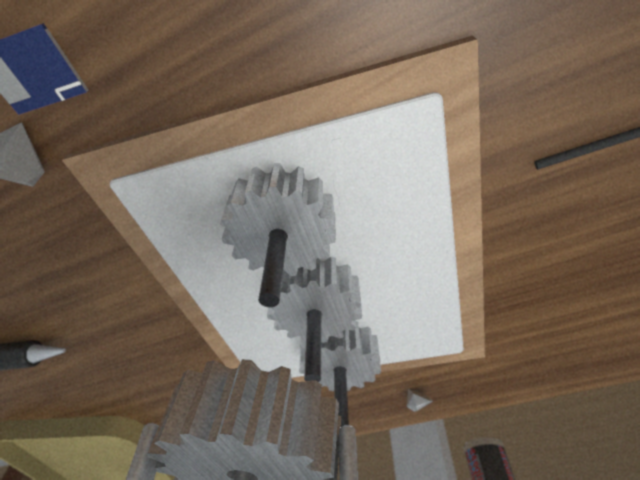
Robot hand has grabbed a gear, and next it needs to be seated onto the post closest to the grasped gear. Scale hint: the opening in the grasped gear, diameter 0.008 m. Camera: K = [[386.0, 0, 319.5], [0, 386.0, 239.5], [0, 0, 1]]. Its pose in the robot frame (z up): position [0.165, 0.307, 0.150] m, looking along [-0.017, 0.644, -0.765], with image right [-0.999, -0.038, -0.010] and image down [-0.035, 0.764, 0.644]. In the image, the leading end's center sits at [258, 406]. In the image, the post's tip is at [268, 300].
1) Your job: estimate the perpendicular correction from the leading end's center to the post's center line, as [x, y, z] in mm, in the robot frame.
[0.4, -6.7, 0.0]

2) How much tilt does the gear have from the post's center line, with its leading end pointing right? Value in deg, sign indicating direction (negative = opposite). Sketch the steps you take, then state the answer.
Leading end at [258, 406]
10 mm back along its center line: [250, 442]
If it were straight, that would be at [253, 443]
The difference has a component of 3.5 px left
At about 3.77 px/mm, that's 3.5 / 3.77 = 0.9 mm
Its rear end leans asin(0.9 / 10) = 5° that way, so its leading end points right
Answer: +5

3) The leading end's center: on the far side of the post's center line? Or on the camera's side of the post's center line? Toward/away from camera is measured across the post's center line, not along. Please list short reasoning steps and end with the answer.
Leading end at [258, 406], post at [268, 300]
Gap along the axis ≈ 34.0 mm
Pushed straight on, it lands at [271, 313]
Its miss has a component of 12.2 px away from the camera
Scale that way ≈ 1.86 px/mm
Offset = 12.2 / 1.86 = 6.6 mm
Answer: Far side

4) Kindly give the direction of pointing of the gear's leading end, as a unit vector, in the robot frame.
[-0.09, 0.00, -1.00]
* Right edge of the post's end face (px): [279, 301]
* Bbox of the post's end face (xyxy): [258, 293, 279, 307]
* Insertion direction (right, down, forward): [0.01, -0.64, 0.76]
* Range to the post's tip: 13.5 cm
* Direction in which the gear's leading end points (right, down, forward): [0.10, -0.64, 0.76]
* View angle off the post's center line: 50°
